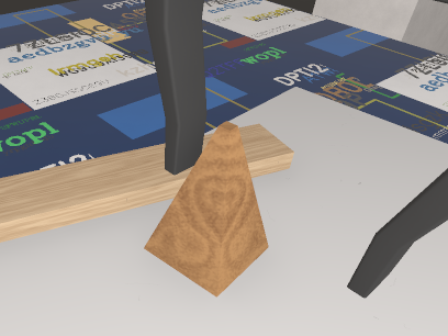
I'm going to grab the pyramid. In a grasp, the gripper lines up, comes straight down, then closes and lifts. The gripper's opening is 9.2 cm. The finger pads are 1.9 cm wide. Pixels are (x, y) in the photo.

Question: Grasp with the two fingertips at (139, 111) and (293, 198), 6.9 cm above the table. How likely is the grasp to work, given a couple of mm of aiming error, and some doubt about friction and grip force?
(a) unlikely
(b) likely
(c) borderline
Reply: c
